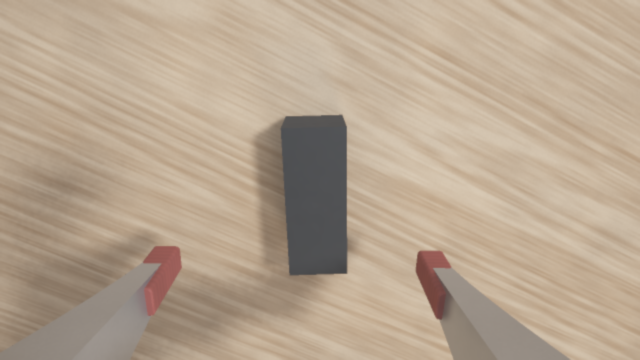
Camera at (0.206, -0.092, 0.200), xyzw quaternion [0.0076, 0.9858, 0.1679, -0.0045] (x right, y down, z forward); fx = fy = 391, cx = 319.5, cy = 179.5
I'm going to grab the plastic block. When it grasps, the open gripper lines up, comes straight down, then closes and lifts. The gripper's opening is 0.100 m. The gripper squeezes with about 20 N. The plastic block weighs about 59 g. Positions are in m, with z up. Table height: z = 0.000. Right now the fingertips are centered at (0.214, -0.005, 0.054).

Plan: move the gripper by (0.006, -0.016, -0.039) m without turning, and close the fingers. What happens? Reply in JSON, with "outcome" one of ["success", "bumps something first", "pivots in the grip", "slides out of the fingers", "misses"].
{"outcome": "success"}
